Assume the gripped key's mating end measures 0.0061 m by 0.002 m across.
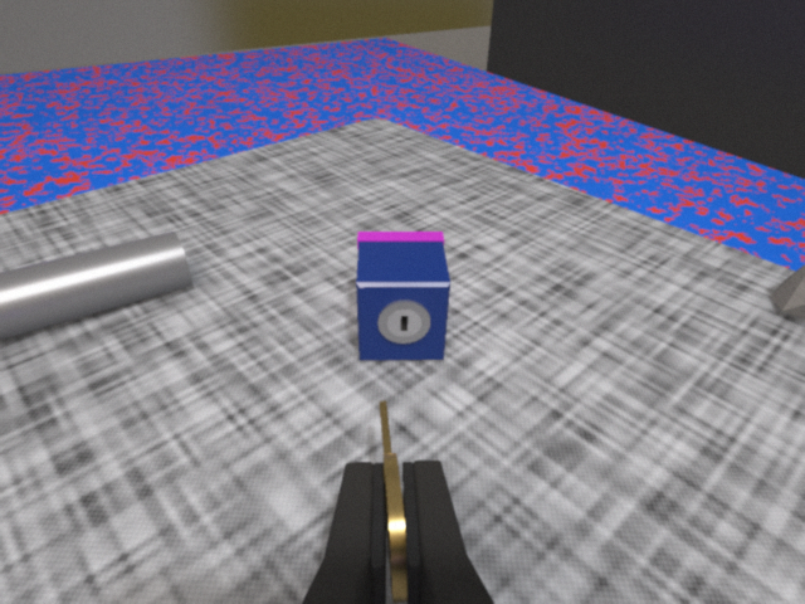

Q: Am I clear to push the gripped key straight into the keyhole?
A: No. Swing the gripped key's tail end 3.6° left and 5.4° to the far side, pivoting on its tip. Shift the gripped key 8 mm right and 3 mm to the far side. Then guide it straight in.

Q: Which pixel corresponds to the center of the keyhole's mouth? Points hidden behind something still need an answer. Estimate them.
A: x=404, y=323

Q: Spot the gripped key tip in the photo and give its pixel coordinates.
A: x=382, y=402

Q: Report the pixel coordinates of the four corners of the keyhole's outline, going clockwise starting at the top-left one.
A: x=400, y=315, x=408, y=315, x=407, y=330, x=400, y=330

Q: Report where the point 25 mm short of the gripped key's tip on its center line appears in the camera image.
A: x=389, y=471

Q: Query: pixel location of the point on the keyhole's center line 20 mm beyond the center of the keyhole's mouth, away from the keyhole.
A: x=406, y=362

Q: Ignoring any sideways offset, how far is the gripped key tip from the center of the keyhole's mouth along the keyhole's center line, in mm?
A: 40 mm

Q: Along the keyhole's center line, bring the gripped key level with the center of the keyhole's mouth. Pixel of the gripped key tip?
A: x=382, y=316

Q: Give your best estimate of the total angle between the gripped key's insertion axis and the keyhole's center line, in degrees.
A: 6.5°
